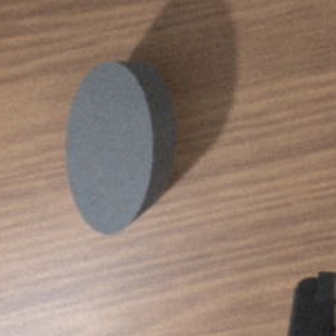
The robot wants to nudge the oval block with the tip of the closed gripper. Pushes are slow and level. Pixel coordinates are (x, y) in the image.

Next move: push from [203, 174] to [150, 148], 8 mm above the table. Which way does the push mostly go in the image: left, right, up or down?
left

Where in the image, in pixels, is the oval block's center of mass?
[124, 145]

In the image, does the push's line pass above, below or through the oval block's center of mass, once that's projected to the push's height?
Through it

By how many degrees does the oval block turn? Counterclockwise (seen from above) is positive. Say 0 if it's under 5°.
0
